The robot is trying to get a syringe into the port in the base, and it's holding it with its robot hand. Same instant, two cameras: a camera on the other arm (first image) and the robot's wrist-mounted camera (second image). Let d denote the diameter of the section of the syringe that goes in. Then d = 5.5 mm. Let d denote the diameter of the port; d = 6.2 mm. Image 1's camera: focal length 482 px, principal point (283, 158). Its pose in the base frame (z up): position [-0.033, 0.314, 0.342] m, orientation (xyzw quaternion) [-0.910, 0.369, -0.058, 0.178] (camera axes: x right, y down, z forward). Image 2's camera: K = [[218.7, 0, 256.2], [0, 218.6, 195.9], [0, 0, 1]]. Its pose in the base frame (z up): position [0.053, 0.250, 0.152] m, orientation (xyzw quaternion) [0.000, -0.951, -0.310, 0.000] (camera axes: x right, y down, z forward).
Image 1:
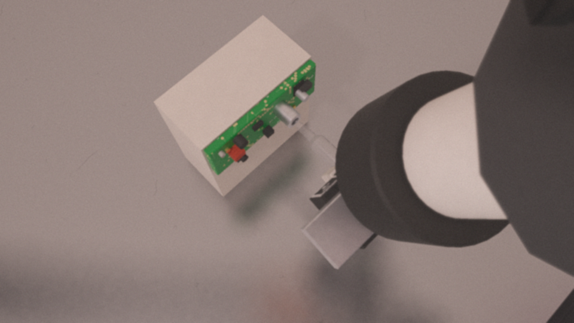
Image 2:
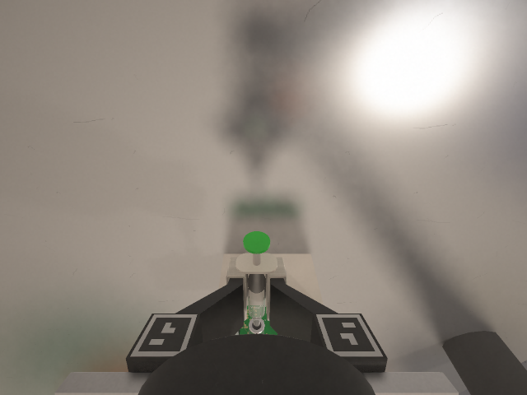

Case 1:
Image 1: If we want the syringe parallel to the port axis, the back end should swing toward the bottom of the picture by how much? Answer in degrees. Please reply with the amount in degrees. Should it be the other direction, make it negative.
0
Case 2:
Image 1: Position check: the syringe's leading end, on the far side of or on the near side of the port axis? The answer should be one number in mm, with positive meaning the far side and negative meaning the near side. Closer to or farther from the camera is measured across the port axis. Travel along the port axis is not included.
0.2
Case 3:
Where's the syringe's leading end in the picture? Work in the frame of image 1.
(298, 124)
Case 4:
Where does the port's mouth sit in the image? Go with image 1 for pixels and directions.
(295, 121)
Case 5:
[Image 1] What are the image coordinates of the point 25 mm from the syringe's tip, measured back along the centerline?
(328, 152)
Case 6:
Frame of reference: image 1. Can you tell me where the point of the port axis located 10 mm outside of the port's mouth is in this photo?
(307, 132)
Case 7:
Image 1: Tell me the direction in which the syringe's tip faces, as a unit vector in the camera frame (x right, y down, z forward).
[-0.69, -0.66, 0.28]
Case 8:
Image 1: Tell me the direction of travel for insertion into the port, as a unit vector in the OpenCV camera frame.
[-0.69, -0.66, 0.28]
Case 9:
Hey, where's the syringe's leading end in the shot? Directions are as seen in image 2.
(256, 322)
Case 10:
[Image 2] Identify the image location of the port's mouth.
(256, 324)
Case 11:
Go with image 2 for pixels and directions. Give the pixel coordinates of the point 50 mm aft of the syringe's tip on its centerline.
(256, 278)
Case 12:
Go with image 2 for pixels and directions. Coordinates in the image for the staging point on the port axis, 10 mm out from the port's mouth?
(256, 317)
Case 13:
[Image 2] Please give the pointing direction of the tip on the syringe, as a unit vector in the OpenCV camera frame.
[0.00, 0.81, 0.59]
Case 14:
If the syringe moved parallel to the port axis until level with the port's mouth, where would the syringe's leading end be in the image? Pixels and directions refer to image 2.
(256, 324)
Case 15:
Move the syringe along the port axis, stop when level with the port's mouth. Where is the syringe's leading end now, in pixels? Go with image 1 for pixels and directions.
(295, 121)
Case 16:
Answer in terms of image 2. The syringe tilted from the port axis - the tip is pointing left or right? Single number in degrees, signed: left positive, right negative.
0
